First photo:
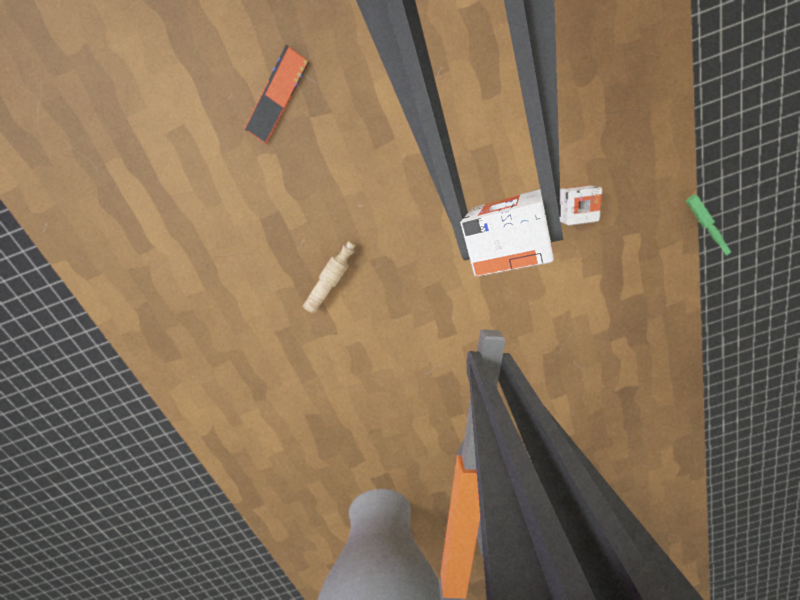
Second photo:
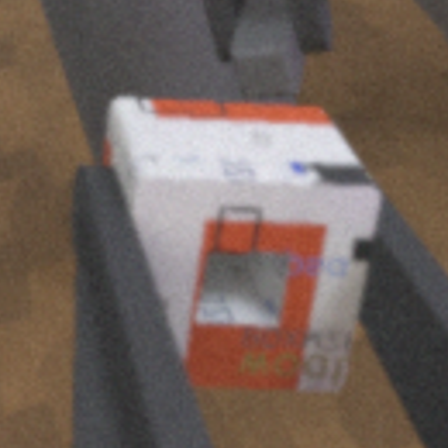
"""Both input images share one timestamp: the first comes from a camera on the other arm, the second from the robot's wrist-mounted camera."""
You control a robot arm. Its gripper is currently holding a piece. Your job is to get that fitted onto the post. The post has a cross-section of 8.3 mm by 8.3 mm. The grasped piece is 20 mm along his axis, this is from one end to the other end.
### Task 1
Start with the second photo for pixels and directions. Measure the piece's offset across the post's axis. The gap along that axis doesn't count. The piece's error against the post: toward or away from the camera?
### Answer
Away
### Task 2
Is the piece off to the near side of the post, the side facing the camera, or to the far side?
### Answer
far
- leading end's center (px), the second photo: (204, 197)
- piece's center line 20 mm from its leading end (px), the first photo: (502, 205)
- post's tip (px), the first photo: (492, 333)
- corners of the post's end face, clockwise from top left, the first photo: (482, 329), (498, 330), (502, 337), (486, 336)
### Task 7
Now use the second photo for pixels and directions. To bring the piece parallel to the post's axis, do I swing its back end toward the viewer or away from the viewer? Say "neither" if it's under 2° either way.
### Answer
away
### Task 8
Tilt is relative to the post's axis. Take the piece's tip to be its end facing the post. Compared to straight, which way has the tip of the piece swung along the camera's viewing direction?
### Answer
Away from the camera
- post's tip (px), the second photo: (263, 75)
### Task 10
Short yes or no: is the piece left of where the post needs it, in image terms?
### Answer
Yes
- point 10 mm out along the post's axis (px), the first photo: (496, 310)
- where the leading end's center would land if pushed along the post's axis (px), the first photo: (502, 333)
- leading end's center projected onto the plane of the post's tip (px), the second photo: (237, 78)
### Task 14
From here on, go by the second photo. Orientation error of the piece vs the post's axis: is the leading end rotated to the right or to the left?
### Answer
left
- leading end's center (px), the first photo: (514, 257)
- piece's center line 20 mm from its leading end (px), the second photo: (243, 287)
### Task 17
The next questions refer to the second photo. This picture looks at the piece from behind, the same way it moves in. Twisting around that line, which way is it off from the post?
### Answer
Clockwise.
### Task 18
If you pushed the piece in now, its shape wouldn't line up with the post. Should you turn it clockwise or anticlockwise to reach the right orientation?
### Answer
Turn it anticlockwise.
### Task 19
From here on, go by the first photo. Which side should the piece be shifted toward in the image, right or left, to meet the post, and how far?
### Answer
Left, 4 mm
